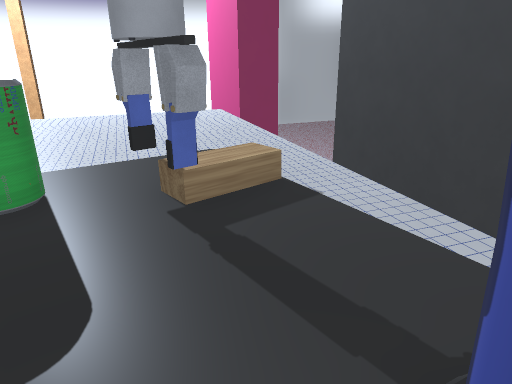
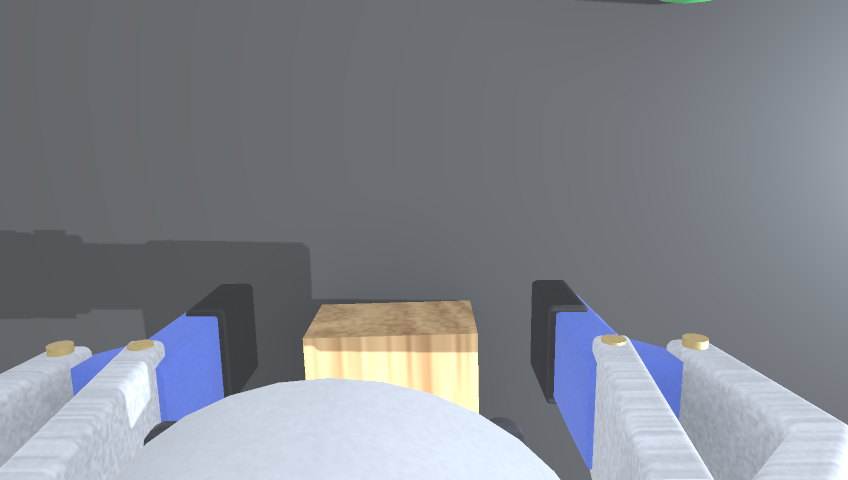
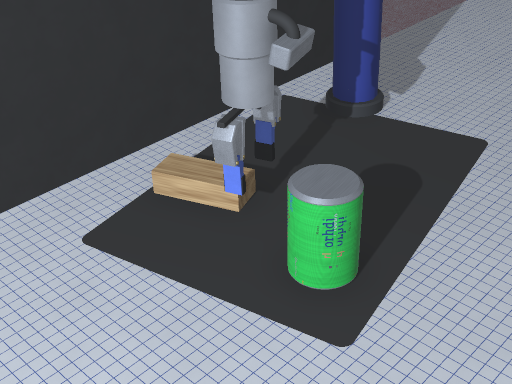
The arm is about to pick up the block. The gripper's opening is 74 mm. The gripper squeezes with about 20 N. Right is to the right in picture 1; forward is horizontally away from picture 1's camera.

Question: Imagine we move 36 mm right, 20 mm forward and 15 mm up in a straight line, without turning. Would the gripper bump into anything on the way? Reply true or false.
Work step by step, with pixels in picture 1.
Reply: Path of the gripper's tip: [161, 156] to [203, 135]
Height above the table: 41 mm to 56 mm
Nothing is in the way.
Answer: false
